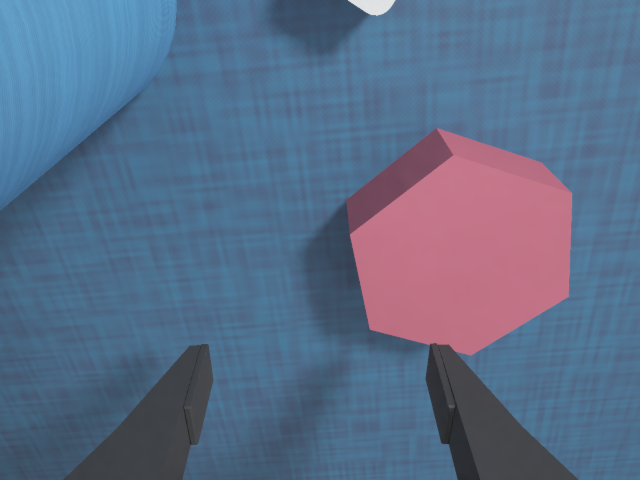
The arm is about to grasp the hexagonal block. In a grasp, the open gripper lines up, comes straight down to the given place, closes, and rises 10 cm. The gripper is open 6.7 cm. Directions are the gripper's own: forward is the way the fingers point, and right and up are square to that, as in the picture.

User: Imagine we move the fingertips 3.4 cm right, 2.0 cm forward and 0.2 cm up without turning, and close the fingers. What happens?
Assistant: A finger hits the hexagonal block on the way in.

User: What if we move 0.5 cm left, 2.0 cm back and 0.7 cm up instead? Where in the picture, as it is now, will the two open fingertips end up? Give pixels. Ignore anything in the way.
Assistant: (176, 395) and (424, 394)

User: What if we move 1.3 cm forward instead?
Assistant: (218, 333) and (420, 332)

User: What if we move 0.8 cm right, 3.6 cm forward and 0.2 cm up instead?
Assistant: (250, 289) and (432, 289)

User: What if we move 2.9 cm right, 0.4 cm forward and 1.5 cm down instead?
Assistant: (306, 386) and (508, 386)
